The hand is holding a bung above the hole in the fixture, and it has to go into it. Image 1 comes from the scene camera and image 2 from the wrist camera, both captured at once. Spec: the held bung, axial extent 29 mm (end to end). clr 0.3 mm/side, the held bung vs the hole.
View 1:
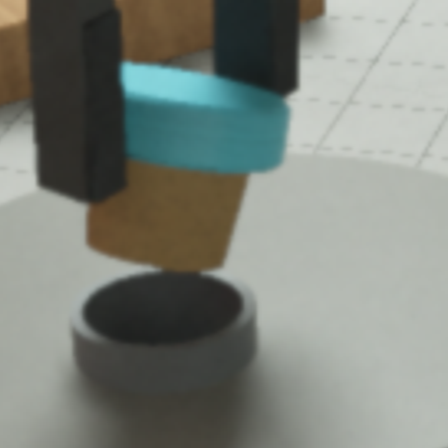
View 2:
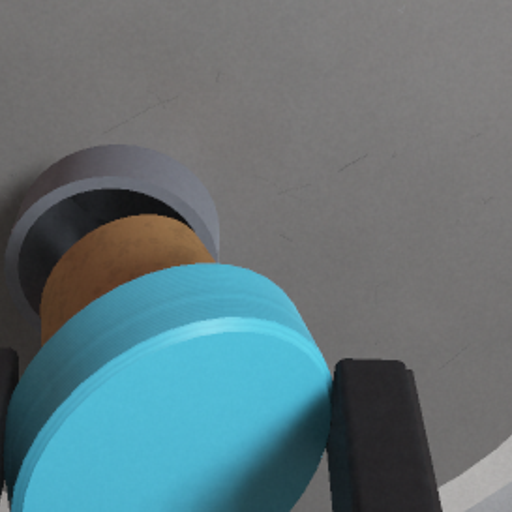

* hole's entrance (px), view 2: (111, 269)
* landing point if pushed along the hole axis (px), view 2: (133, 250)
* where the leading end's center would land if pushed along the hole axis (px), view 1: (158, 295)
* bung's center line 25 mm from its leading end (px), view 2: (176, 439)
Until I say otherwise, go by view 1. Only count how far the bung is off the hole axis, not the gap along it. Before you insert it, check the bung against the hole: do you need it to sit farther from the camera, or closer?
Closer
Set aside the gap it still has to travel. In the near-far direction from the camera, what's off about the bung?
It's too far from the camera.
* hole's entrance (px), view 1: (162, 306)
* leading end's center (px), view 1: (155, 254)
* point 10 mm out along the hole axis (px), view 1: (158, 254)
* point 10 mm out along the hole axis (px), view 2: (102, 320)
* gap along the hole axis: 7.8 mm
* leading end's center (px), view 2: (126, 288)
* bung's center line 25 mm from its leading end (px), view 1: (177, 109)
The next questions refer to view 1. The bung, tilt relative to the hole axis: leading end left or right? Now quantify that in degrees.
left, 13°
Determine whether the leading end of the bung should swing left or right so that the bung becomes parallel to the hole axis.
right
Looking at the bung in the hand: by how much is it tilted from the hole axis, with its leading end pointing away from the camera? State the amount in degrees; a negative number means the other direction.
-15
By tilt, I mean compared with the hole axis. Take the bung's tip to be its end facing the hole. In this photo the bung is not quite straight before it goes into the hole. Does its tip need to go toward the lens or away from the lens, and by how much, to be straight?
Away from the lens, 15°
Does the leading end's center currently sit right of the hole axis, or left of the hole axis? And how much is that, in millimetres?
left, 0.5 mm
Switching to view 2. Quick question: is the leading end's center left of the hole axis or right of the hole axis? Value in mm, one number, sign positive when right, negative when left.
2.6
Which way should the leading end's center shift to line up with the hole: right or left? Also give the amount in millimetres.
left, 2.6 mm
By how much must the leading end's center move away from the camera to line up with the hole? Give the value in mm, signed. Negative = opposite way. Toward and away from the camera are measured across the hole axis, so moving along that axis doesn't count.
3.7
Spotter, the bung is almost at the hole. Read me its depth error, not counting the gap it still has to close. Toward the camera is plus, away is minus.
+3.7 mm
